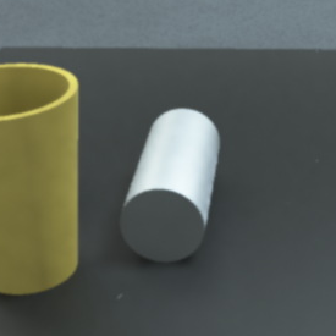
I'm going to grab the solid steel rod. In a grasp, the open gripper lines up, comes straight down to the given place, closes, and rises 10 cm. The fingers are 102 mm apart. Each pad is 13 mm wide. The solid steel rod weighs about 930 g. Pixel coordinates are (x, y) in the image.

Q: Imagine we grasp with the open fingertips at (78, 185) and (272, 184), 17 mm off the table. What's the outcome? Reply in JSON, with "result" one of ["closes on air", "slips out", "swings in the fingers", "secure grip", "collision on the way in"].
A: {"result": "secure grip"}
